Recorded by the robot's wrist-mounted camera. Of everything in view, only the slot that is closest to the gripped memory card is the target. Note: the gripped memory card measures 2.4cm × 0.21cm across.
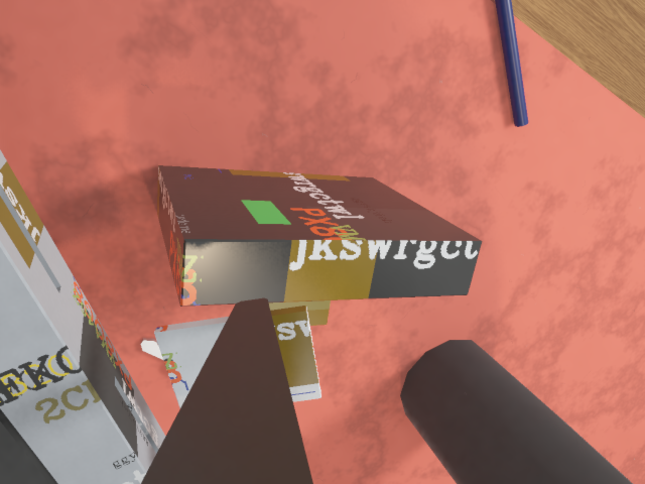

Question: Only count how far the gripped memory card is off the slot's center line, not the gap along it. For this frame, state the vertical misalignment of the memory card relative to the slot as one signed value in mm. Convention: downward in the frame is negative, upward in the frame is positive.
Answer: +6.7 mm
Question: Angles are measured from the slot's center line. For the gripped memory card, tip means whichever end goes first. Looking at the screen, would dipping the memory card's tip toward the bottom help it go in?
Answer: Yes
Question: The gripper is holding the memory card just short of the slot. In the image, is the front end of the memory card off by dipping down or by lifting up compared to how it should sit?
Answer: up
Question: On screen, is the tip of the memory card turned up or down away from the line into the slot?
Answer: up
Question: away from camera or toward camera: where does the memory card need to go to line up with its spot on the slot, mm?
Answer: away from camera, 5.6 mm
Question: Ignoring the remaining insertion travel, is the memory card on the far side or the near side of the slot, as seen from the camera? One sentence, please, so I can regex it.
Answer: It is on the near side.
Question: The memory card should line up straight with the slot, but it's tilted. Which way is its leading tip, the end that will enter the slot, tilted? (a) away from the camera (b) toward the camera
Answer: a
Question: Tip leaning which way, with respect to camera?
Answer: Away from the camera.
